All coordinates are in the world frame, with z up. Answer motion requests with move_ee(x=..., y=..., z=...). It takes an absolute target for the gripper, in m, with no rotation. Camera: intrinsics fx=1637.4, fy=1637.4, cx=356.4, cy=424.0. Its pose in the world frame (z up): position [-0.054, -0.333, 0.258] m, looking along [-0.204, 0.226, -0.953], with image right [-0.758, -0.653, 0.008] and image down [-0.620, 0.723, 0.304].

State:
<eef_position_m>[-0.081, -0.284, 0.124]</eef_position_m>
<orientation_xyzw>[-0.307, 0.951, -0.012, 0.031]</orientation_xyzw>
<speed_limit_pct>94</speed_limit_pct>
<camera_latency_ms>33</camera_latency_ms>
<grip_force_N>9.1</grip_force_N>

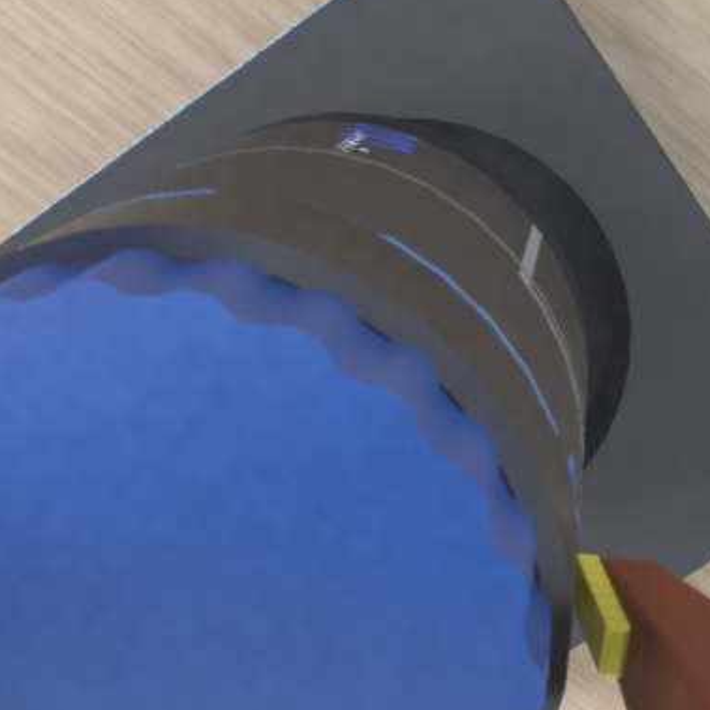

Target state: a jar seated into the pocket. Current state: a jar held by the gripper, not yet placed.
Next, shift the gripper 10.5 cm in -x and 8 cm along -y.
move_ee(x=-0.186, y=-0.364, z=0.124)
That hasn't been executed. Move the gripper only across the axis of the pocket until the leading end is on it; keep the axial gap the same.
move_ee(x=-0.089, y=-0.287, z=0.125)
